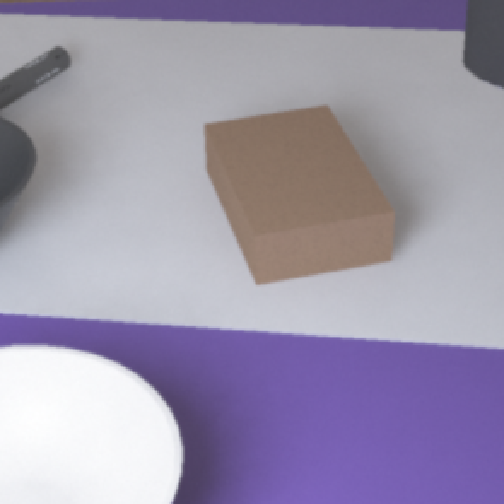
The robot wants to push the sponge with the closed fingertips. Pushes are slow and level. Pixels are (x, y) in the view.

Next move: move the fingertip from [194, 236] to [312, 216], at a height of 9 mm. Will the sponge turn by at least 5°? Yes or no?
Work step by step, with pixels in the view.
In the view, it goes mostly right.
The center of mass is at [294, 189]. Projected to the push's height, it's at [294, 199].
The push's line passes below the center of mass.
Pushing right, below the center of mass, turns it counterclockwise.
Answer: Yes
